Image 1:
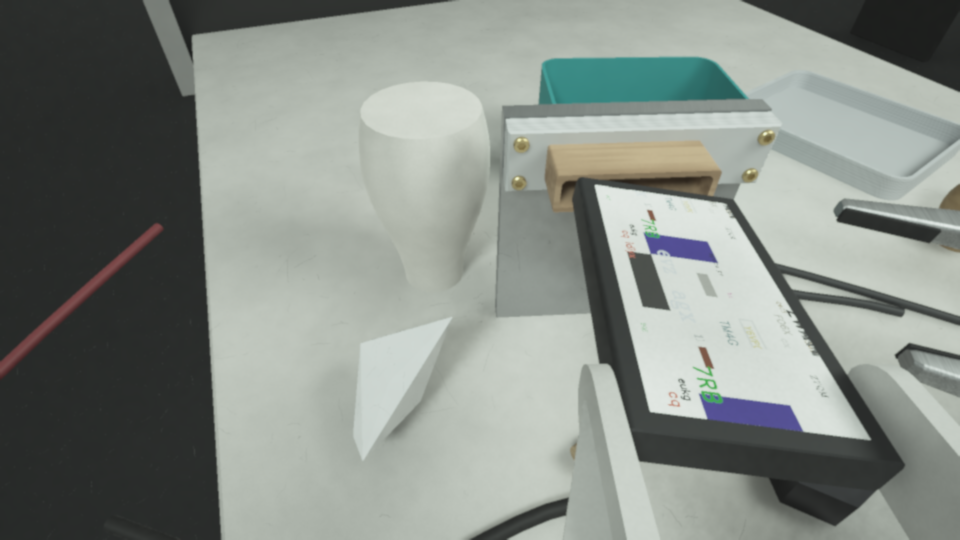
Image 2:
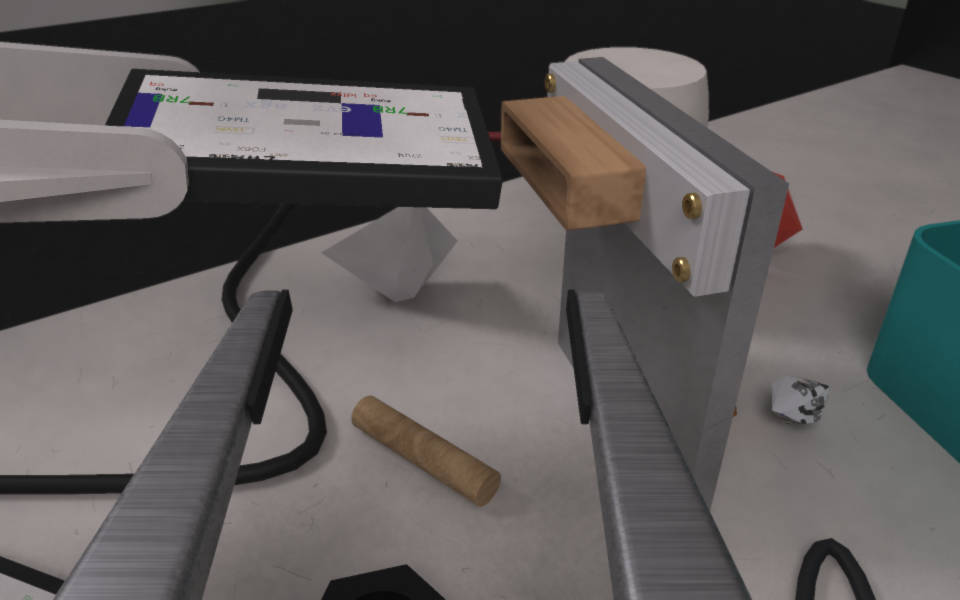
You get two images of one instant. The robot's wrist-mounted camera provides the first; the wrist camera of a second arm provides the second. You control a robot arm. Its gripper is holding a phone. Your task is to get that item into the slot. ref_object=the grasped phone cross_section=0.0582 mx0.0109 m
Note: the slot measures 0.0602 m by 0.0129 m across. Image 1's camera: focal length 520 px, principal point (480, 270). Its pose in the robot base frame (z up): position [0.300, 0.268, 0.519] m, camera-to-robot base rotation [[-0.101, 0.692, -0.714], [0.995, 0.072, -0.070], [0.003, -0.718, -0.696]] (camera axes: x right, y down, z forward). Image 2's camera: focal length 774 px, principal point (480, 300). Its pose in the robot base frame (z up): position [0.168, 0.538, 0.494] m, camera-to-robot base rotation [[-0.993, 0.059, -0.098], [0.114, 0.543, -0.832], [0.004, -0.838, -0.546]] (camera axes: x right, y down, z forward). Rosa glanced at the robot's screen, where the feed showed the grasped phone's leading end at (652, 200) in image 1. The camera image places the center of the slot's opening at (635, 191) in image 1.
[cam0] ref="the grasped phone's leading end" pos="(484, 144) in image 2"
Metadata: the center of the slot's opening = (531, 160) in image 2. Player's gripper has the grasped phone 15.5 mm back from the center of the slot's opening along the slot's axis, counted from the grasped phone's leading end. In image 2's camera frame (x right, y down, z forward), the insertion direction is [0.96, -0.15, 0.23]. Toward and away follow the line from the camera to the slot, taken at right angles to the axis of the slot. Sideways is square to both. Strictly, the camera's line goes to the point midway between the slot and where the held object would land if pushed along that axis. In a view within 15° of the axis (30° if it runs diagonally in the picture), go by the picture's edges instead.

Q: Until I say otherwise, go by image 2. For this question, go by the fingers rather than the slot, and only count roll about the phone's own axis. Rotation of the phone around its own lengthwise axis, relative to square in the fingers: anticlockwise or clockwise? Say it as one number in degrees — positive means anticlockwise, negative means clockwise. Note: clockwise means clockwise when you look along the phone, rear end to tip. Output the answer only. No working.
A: -8
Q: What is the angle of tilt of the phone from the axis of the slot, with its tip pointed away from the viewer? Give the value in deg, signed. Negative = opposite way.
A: -4
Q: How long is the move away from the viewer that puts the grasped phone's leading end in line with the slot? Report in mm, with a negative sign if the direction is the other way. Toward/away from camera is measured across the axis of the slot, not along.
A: 3.2
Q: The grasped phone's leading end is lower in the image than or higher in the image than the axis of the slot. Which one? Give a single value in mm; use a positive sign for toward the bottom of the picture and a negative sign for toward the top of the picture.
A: -6.6
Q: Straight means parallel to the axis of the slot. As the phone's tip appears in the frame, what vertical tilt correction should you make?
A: Tip tilted up
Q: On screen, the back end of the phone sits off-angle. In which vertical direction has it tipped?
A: Up
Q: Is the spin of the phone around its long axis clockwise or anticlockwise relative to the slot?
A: Clockwise
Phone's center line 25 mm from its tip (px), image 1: (668, 239)
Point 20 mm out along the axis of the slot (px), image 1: (650, 223)
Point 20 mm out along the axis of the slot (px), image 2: (470, 167)
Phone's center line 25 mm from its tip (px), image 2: (402, 140)
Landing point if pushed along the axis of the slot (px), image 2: (533, 139)
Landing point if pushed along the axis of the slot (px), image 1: (640, 176)
